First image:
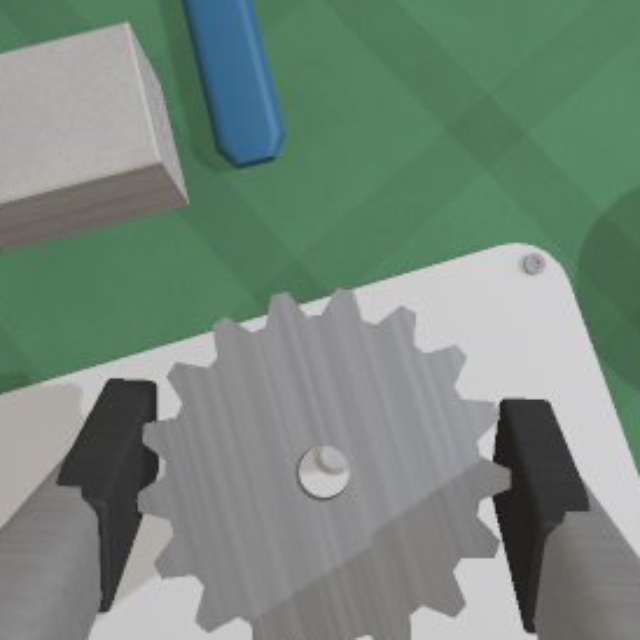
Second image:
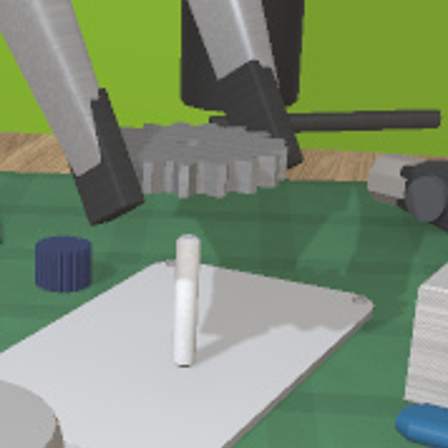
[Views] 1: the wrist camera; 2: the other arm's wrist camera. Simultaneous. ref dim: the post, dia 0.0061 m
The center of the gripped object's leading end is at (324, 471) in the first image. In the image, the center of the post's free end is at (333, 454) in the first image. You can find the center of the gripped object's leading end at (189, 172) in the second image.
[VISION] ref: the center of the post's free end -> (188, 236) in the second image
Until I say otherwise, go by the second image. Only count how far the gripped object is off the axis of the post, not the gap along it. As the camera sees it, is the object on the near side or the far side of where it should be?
the far side
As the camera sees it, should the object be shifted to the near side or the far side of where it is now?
the near side
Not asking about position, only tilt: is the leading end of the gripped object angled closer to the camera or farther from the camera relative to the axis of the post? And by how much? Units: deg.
1° closer
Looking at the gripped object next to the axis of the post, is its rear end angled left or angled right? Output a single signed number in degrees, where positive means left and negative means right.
-1
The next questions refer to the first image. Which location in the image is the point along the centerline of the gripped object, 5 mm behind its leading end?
(323, 472)
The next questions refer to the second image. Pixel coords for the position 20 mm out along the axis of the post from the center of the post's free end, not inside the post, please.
(191, 158)
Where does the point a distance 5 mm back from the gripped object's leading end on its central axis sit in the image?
(190, 151)
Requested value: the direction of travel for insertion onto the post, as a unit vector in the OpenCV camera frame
[0.02, 0.91, 0.41]
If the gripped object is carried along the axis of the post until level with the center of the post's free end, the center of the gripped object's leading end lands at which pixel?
(186, 234)
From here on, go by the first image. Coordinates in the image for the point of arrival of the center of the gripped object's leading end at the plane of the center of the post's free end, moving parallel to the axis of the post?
(326, 467)
